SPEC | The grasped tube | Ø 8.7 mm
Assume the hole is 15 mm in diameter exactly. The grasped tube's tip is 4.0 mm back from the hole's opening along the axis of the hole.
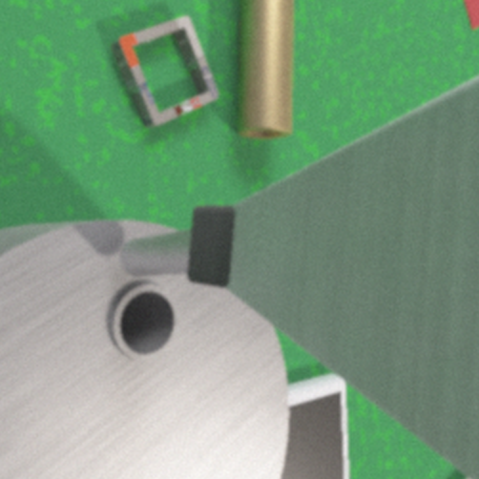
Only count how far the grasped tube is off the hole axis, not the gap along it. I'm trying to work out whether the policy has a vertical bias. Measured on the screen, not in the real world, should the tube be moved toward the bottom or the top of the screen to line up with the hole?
Bottom
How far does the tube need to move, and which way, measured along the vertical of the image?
15 mm toward the bottom
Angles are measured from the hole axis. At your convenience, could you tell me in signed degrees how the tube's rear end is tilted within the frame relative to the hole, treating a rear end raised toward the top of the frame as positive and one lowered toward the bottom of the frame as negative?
+4°
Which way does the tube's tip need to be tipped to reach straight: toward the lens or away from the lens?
Toward the lens, by 3°.
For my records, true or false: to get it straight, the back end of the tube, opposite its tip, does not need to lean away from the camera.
False
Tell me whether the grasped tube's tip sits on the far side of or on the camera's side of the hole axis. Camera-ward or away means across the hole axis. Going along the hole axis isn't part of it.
Camera's side
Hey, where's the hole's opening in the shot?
(148, 322)
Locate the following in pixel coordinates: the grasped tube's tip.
(137, 257)
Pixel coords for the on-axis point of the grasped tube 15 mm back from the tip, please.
(170, 253)
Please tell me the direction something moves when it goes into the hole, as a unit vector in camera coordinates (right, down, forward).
[-0.61, 0.02, 0.79]
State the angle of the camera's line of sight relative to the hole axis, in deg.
31
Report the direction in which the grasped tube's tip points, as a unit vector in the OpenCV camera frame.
[-0.57, 0.10, 0.81]
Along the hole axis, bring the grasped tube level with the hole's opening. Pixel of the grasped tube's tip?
(129, 257)
